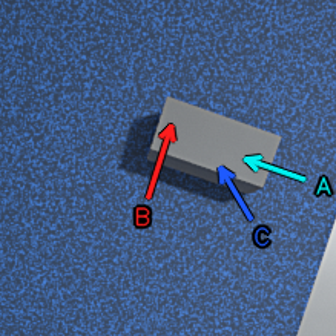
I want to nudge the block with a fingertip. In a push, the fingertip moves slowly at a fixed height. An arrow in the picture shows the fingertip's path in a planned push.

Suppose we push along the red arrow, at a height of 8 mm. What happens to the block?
It slides, and turns clockwise by about 40° (seen from above).
